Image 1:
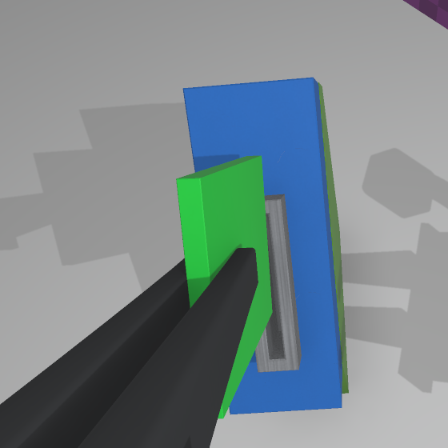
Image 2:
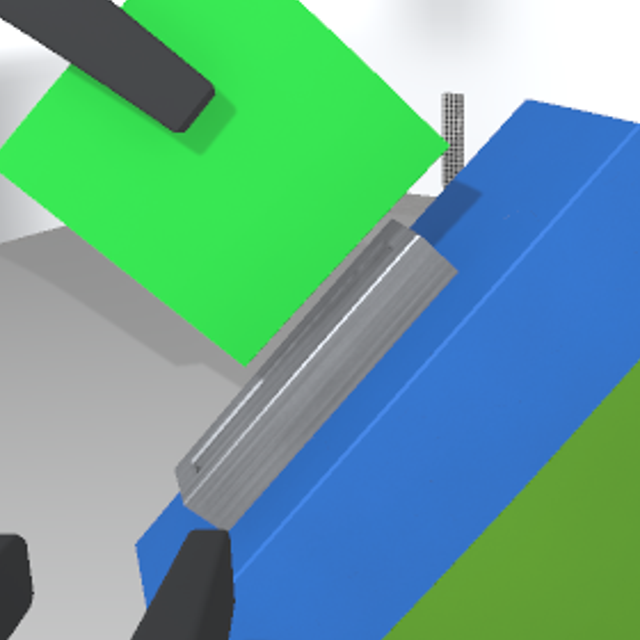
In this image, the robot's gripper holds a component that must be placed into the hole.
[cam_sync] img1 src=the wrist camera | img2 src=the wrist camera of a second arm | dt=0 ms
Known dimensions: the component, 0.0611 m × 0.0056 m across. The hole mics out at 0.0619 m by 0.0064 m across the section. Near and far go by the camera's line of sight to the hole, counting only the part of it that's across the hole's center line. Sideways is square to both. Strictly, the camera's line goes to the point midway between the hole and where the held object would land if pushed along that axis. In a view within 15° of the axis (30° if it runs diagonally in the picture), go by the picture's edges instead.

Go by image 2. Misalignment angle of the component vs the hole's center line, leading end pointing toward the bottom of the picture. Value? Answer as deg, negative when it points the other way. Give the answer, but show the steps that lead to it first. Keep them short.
Leading end at x=343, y=253
30 mm back along its center line: x=234, y=157
If it were straight, that would be at x=233, y=159
The difference has a component of 1.9 px toward the top of the picture
At about 5.15 px/mm, that's 1.9 / 5.15 = 0.4 mm
Its tail end leans asin(0.4 / 30) = 1° that way, so its leading end points toward the bottom of the picture
Final answer: 1
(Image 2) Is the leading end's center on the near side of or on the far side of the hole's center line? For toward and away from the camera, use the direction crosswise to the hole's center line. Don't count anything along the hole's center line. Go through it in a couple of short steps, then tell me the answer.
Image 2: leading end at x=343, y=253, hole at x=288, y=357
Image 1: leading end at x=259, y=236, hole at x=268, y=289
Let g be the gap along the axis, d the offset away from image 2's camera, and s the offset downward in image 2
s ≈ -23.7 mm
In image 2 it looks 4.5 mm out along the axis: 0.93 g + 0.37 d + 0.02 s = 4.5
In image 1 it looks -11.0 mm across the axis (right is positive): -0.85 d + 0.52 s = -11.0
Solving: g = 6.0 mm, d = -1.6 mm
Final answer: near side
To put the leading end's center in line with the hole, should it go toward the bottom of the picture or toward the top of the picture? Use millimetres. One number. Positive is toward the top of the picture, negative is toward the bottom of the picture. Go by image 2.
-23.7
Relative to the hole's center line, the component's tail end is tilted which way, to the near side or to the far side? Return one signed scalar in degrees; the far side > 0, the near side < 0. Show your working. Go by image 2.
If it were straight, the component would be seen about 70° from end-on
It's seen about 72° from end-on
Its tail end leans 72 - 70 = 2° to the far side, so its leading end points to the near side
Final answer: 2
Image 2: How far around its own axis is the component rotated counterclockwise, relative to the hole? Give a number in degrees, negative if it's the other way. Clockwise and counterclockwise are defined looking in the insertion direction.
-2
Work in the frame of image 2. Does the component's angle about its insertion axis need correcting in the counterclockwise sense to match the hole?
Yes.
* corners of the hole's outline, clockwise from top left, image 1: x=251, y=215, x=268, y=214, x=284, y=359, x=269, y=360
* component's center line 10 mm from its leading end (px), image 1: x=253, y=243
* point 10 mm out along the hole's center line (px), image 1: x=264, y=299
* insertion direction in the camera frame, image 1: [0.02, -0.21, 0.98]
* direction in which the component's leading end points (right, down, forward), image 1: [0.05, -0.21, 0.98]
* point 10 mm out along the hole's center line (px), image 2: x=252, y=329
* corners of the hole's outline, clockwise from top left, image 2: x=382, y=241, x=392, y=248, x=195, y=473, x=191, y=461
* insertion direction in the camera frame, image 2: [0.71, 0.53, 0.47]
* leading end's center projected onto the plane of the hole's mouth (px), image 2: x=364, y=271
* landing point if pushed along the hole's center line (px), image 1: x=262, y=232
